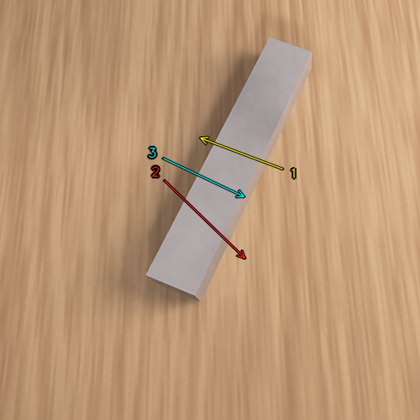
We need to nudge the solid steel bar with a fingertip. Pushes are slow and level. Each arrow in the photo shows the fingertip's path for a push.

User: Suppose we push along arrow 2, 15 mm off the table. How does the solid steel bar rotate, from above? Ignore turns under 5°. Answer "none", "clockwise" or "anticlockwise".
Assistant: anticlockwise
